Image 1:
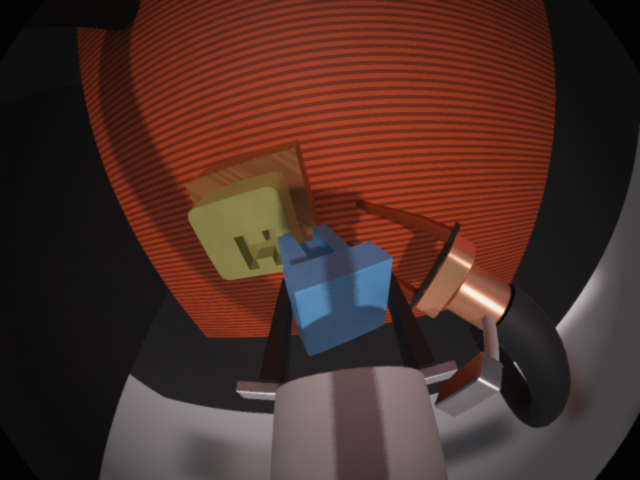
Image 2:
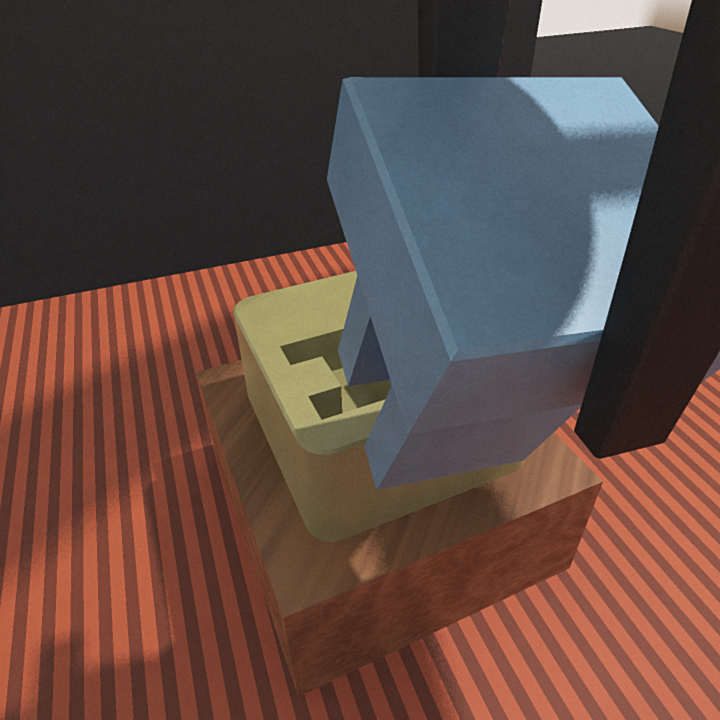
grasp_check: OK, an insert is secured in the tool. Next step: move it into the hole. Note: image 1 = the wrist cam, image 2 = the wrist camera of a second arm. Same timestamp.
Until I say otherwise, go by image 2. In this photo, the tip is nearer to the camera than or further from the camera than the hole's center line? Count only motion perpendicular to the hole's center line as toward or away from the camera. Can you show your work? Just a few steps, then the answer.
Image 2: tip at [427, 405], hole at [355, 363]
Image 1: tip at [304, 251], hole at [260, 250]
Let g be the gap along the axis, d the offset away from image 2's camera, and s the offset to the right in image 2
s ≈ 21.6 mm
In image 2 it looks -11.4 mm out along the axis: 0.77 g + 0.63 d - 0.05 s = -11.4
In image 1 it looks 34.4 mm across the axis (right is positive): -0.99 d - 0.13 s = 34.4
Solving: g = 17.3 mm, d = -37.6 mm
Answer: nearer

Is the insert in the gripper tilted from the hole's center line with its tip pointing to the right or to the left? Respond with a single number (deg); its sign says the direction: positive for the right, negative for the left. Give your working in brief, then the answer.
Tip at [427, 405]
50 mm back along its center line: [496, 288]
If it were straight, that would be at [441, 233]
The difference has a component of 49.0 px to the right
At about 4.97 px/mm, that's 49.0 / 4.97 = 9.9 mm
Its rear end leans asin(9.9 / 50) = 11° that way, so its tip points to the left
Answer: -11

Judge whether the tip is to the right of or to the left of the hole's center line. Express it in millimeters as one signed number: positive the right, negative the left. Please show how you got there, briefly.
Tip at [427, 405], hole at [355, 363]
Gap along the axis ≈ 17.1 mm
Pushed straight in, it lands at [423, 448]
Its miss has a component of 69.7 px to the right
Scale that way ≈ 3.23 px/mm
Offset = 69.7 / 3.23 = 21.6 mm
Answer: 21.6

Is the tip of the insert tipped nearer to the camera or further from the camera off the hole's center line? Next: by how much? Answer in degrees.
further, 19°

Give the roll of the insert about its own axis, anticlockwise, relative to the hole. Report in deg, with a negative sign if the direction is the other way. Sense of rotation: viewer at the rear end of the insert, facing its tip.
-8

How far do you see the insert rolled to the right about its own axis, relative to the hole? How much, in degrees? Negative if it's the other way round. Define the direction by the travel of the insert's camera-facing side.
-8
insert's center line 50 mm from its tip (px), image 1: [330, 287]
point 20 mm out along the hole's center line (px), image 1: [256, 264]
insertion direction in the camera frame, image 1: [-0.02, -0.57, 0.82]
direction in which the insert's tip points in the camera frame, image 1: [-0.37, -0.43, 0.82]
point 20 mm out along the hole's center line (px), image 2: [354, 314]
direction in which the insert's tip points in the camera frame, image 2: [-0.16, 0.52, 0.84]
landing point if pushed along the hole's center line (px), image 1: [305, 240]
